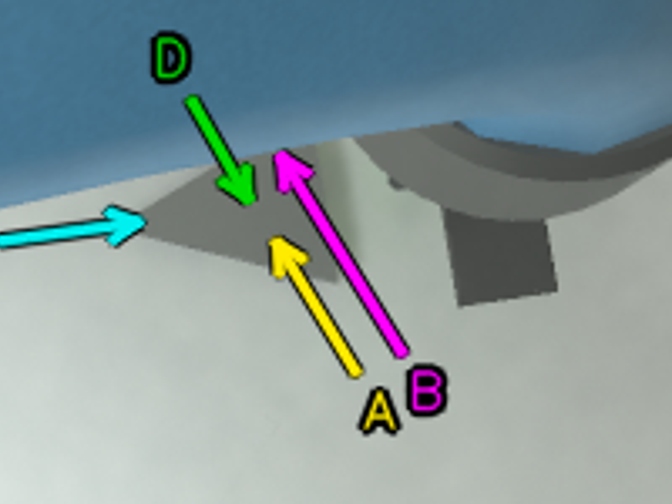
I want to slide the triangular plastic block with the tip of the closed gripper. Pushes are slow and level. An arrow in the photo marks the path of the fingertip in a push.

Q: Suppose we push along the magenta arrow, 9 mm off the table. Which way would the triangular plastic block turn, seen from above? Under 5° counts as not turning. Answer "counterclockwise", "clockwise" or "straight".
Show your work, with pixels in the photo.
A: The push goes from (401, 352) to (281, 157).
In the photo, it goes mostly up.
The center of mass is at (254, 207).
The push's line passes right of the center of mass.
Pushing up, right of the center of mass, turns it counterclockwise.
Answer: counterclockwise
